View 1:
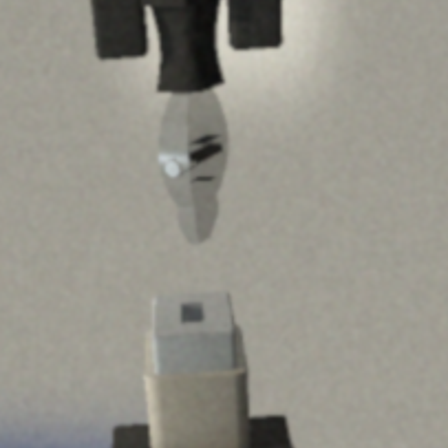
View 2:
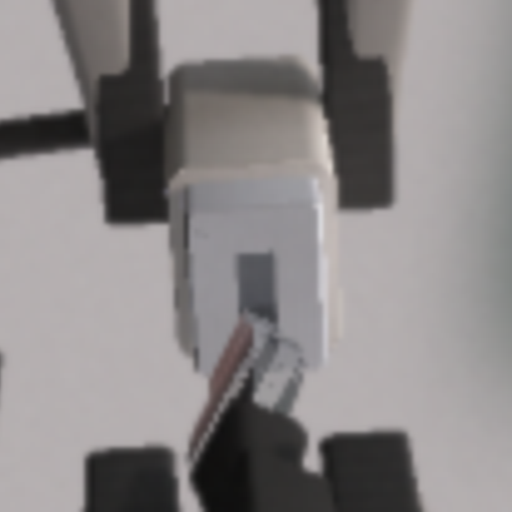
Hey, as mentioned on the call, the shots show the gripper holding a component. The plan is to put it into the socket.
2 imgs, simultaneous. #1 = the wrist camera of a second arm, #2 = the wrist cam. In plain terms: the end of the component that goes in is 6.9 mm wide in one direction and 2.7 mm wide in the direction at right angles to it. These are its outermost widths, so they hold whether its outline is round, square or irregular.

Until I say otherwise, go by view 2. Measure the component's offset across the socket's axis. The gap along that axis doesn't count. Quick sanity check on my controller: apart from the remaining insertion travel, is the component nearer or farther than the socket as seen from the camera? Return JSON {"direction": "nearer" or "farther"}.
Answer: {"direction": "nearer"}

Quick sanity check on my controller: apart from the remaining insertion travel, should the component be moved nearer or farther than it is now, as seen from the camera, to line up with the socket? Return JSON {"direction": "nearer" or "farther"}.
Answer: {"direction": "farther"}

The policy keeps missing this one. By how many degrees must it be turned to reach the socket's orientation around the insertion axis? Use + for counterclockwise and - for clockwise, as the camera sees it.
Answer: 29°

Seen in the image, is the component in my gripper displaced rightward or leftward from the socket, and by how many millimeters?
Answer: Leftward, 1.7 mm

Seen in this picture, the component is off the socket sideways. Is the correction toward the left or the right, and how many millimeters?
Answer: Toward the right, 1.7 mm
